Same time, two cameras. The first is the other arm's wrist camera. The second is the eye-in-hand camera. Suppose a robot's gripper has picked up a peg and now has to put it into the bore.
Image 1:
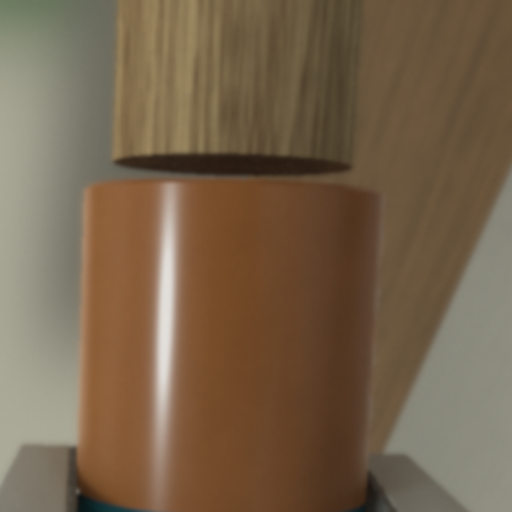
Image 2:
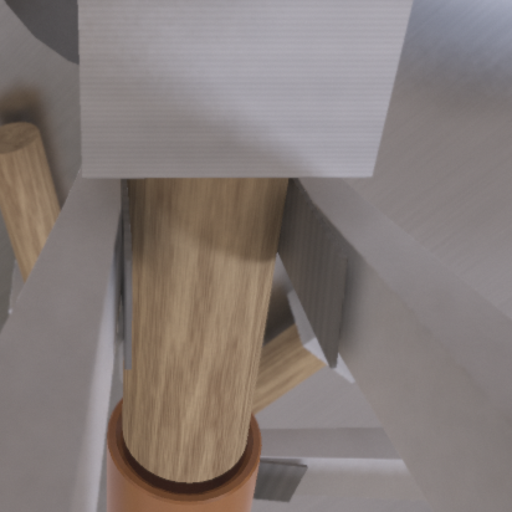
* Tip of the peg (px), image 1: (231, 165)
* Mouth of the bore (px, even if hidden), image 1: (233, 190)
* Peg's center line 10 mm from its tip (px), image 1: (237, 50)
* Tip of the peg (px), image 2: (184, 427)
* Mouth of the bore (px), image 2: (184, 433)
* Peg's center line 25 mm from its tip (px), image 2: (193, 326)
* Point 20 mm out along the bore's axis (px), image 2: (191, 356)
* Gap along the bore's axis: 2.2 mm
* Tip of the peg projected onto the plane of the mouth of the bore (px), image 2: (184, 434)
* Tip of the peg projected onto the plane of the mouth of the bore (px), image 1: (230, 190)
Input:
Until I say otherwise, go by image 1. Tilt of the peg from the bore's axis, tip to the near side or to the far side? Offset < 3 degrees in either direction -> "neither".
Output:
neither
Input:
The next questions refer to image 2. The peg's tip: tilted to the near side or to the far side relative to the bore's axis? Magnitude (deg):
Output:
Near side, 0.1 degrees
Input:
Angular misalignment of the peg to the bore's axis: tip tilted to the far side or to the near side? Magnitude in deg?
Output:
Near side, 0.1 degrees
